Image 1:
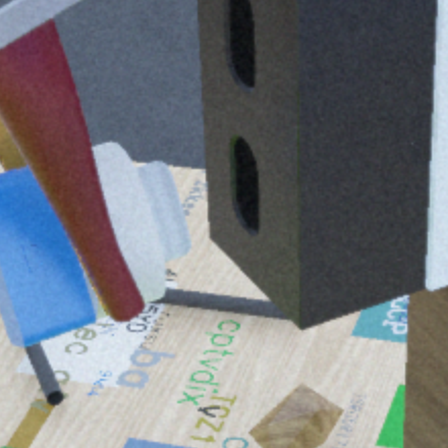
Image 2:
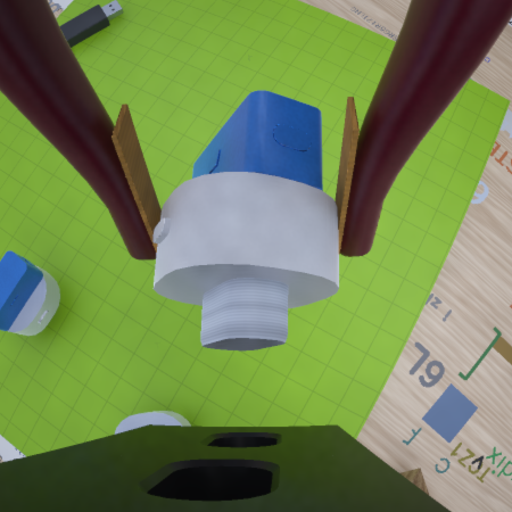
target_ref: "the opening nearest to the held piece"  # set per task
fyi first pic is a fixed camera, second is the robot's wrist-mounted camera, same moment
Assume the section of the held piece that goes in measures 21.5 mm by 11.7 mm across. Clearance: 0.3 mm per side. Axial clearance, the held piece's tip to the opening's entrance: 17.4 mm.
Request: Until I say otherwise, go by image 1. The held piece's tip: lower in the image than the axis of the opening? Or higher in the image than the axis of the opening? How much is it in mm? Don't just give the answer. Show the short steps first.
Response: Leading end at [174, 207], opening at [244, 185]
Gap along the axis ≈ 17.4 mm
Pushed straight in, it lands at [244, 185]
Its miss has a component of 0.0 px down in the image
Scale that way ≈ 4.53 px/mm
Offset = 0.0 / 4.53 = 0.0 mm
=> 0.0 mm
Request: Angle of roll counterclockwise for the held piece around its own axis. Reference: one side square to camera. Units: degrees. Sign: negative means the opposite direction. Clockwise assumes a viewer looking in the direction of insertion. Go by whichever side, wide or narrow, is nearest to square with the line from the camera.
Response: -5
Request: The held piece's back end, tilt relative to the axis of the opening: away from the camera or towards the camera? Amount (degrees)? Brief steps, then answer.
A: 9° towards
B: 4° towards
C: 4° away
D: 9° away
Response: If it were straight, the held piece would be seen about 69° from end-on
It's seen about 73° from end-on
Its back end leans 73 - 69 = 4° away from the camera, so its leading end points towards the camera
=> C
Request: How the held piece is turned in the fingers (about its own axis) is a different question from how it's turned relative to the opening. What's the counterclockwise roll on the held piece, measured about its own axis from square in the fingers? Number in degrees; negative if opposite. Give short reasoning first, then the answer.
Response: Across its leading end, its midline runs from [161, 162] to [187, 252]
Square in the fingers, that would run from [169, 166] to [178, 246]
So it's rolled about 29° counterclockwise
=> 29
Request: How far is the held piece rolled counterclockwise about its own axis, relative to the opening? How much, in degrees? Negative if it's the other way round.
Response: 29
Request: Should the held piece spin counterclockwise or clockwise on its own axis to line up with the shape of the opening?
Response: Clockwise
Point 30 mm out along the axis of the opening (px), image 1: [122, 223]
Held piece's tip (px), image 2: [241, 345]
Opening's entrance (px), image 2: [243, 438]
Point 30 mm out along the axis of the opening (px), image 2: [241, 278]
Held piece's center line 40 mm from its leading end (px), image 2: [250, 153]
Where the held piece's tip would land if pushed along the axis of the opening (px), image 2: [243, 438]
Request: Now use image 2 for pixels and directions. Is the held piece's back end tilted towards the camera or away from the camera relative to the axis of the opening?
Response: Away
